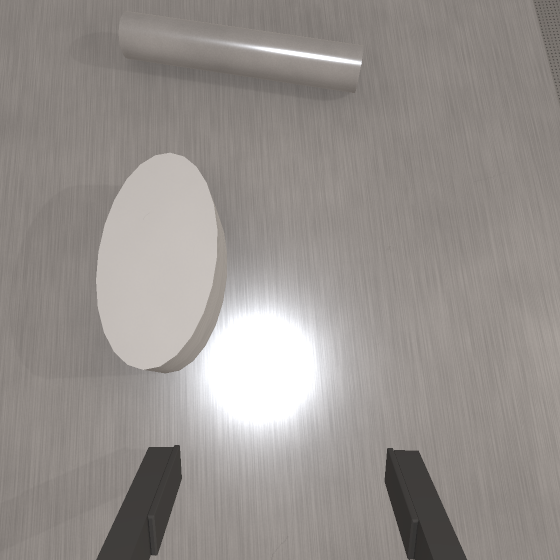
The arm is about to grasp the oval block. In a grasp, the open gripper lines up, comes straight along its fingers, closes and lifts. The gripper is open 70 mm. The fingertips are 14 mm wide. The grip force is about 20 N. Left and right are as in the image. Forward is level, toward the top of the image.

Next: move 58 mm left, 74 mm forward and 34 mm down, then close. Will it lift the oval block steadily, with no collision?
Yes.

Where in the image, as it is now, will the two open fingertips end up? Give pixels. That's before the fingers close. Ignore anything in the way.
(79, 277) and (231, 278)

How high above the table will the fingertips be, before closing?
34 mm

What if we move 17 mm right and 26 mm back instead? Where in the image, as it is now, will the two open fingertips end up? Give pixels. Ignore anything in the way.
(227, 544) and (441, 548)

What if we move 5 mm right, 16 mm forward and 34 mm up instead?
(174, 416) and (426, 420)

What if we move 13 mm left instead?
(142, 461) and (346, 464)

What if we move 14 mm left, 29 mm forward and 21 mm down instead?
(163, 377) and (336, 379)
